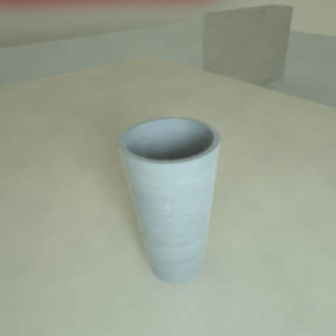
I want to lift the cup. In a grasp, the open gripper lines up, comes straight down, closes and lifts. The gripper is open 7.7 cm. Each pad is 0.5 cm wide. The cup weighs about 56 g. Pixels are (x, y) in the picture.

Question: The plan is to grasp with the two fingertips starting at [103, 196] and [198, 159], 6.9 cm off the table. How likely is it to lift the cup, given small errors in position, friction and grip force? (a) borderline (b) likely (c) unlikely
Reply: a
